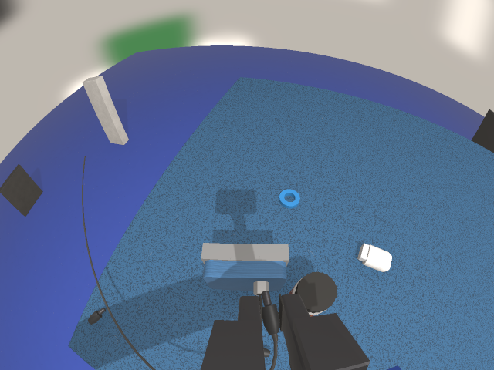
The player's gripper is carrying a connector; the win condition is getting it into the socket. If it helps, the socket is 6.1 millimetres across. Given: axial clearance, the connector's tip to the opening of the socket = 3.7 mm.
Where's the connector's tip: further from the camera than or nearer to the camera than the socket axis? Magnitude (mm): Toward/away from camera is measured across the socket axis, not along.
Can't tell exactly from this view: somewhere between 40.0 mm nearer and 21.0 mm nearer. A closer look or another angle would help.
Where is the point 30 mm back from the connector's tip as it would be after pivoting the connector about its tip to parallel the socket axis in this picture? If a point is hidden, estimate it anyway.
[264, 332]
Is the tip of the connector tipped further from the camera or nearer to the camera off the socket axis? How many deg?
Unclear from this view: somewhere between 14.0 deg nearer and 21.0 deg further. A closer look or another angle would help.
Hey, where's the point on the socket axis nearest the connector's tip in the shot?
[261, 298]
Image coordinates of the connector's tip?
[264, 291]
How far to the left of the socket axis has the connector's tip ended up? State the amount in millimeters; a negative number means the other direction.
-2.8
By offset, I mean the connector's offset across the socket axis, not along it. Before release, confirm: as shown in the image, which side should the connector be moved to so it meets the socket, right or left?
Left
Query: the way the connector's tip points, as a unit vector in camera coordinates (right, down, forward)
[-0.19, -0.85, 0.49]
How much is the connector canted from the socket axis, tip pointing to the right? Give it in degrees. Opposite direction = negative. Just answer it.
-12.1
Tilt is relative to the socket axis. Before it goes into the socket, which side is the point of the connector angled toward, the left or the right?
It's angled toward the left.
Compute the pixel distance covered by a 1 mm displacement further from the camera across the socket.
0.2
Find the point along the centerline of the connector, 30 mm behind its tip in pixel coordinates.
[273, 331]
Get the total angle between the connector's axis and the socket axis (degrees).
15.5 deg
